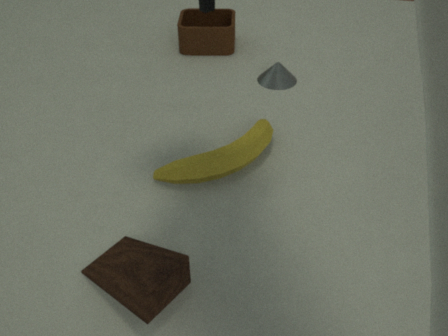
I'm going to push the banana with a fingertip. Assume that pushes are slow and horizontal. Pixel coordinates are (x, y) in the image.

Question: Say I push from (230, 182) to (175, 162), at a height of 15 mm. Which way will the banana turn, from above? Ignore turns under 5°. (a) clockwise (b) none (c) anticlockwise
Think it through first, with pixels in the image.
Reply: In the image, it goes mostly left.
The center of mass is at (229, 153).
The push's line passes below the center of mass.
Pushing left, below the center of mass, turns it clockwise.
Answer: a
